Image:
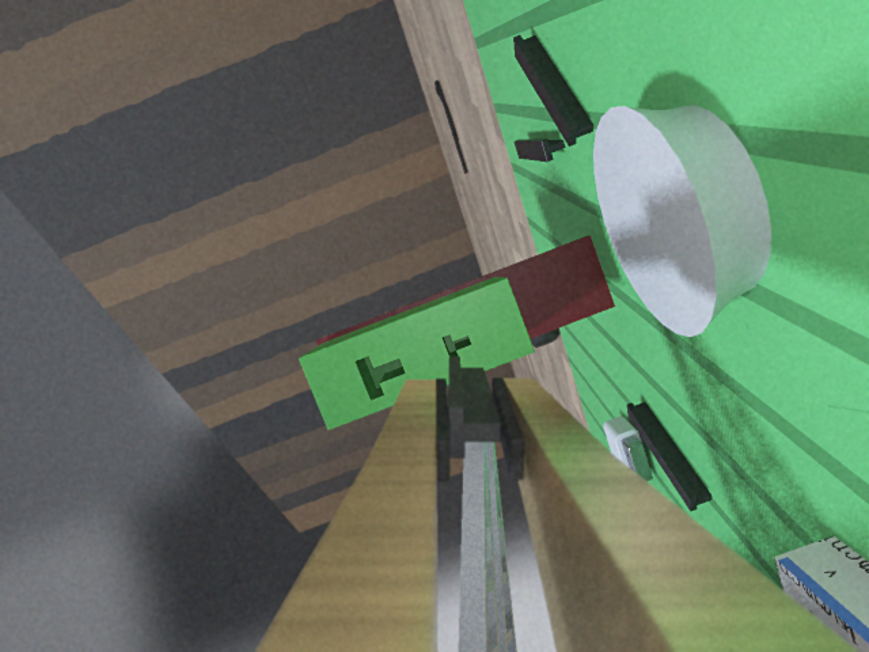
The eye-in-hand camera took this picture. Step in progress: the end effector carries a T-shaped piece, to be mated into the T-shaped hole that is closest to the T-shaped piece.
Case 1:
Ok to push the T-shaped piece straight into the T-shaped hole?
No. Twist the T-shaped piece 20° anticlockwise, as seen from its tail end. Then slide it straight in.
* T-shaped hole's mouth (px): (458, 344)
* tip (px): (466, 373)
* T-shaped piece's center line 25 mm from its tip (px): (469, 393)
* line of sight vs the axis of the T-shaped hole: 8°
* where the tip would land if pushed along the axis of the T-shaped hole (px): (457, 344)
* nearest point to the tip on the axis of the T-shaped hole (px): (466, 373)
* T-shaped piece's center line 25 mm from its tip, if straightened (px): (471, 392)
